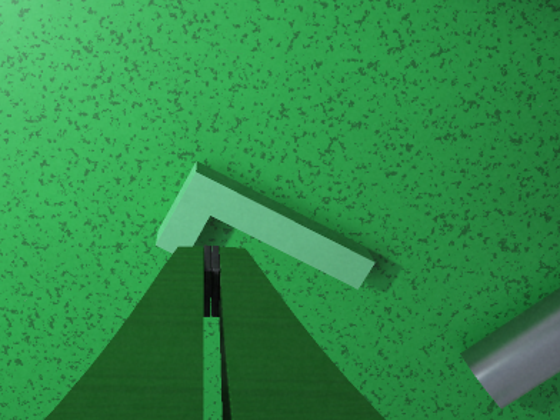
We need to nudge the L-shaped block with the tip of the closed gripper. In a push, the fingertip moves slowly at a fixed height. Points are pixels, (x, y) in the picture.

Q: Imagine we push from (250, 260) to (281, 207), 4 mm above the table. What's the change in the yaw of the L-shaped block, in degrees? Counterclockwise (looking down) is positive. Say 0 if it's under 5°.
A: 27
